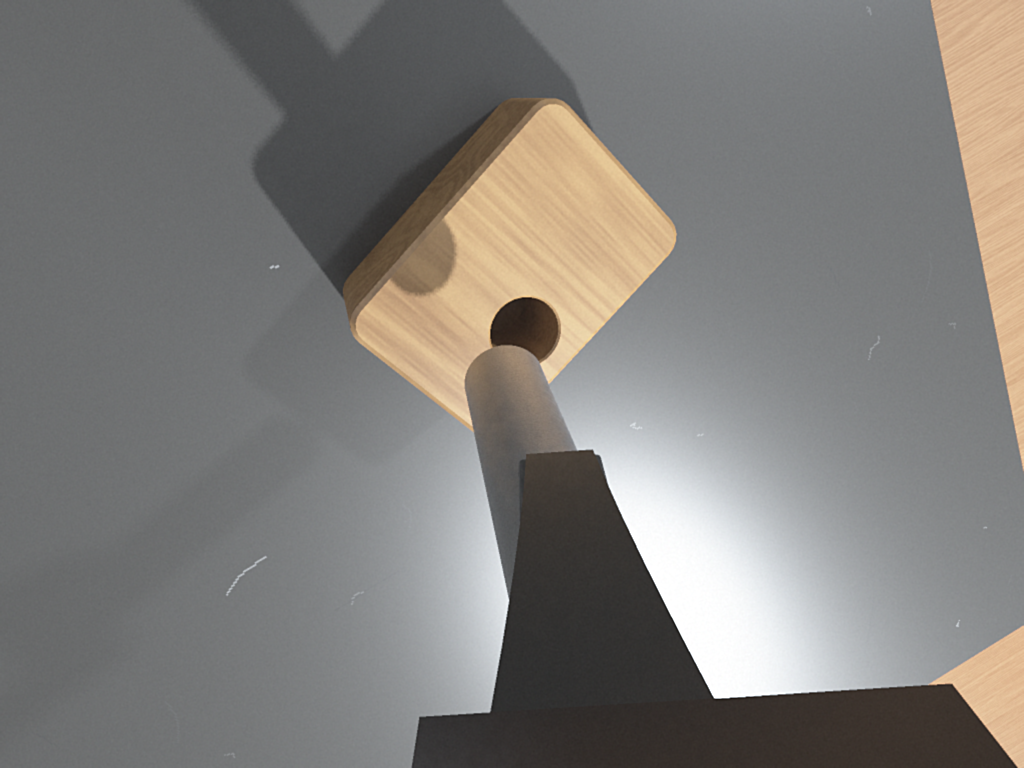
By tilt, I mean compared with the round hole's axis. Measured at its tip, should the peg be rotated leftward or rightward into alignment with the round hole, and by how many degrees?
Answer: Leftward, 6°

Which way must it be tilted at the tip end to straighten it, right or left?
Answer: left

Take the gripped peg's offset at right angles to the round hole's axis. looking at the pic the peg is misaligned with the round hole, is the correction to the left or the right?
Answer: to the right

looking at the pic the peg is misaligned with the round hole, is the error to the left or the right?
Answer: to the left

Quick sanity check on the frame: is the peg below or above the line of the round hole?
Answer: Below

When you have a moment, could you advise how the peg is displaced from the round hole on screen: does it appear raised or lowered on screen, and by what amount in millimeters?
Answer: Lowered, 4.1 mm

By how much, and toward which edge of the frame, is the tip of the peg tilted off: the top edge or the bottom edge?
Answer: 6° toward the top edge

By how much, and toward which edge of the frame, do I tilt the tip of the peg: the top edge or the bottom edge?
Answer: 6° toward the bottom edge
